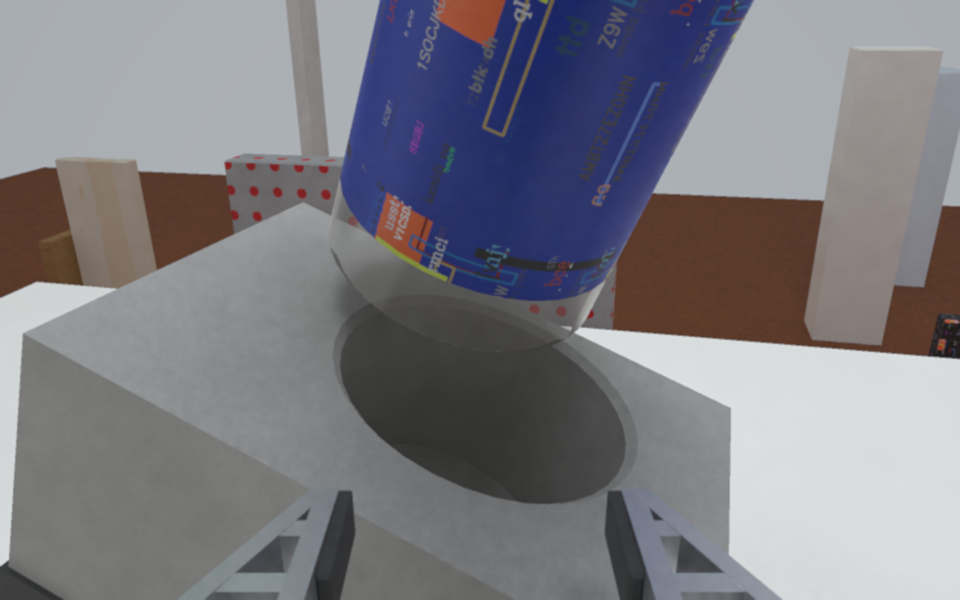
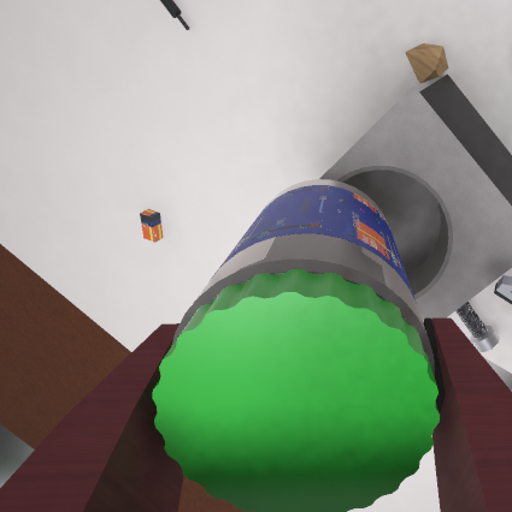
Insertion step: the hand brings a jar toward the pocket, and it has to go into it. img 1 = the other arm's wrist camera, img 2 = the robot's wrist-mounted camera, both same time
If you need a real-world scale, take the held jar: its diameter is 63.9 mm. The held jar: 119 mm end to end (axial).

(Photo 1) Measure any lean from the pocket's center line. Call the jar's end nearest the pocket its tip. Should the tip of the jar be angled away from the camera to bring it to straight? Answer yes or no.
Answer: no

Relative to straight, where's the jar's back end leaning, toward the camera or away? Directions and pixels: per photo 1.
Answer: It's leaning toward the camera.

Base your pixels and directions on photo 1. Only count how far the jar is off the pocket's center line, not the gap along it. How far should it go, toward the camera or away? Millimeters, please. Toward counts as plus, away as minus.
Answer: +18.9 mm
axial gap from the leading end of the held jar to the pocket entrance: 16.2 mm
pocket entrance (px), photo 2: (379, 241)
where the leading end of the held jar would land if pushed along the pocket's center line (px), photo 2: (329, 241)
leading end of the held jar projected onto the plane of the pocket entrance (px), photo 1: (440, 318)
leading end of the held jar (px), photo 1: (461, 262)
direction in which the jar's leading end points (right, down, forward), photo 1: [-0.30, 0.75, 0.59]
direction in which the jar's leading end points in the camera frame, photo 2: [-0.04, -0.42, 0.91]
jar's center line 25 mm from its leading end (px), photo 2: (320, 267)
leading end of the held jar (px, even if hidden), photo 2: (323, 248)
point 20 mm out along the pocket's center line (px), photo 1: (522, 309)
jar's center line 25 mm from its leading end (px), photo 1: (495, 172)
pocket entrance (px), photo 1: (490, 383)
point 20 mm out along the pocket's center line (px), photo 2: (377, 249)

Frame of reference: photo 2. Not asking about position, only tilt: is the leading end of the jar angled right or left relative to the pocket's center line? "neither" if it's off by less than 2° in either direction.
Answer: left
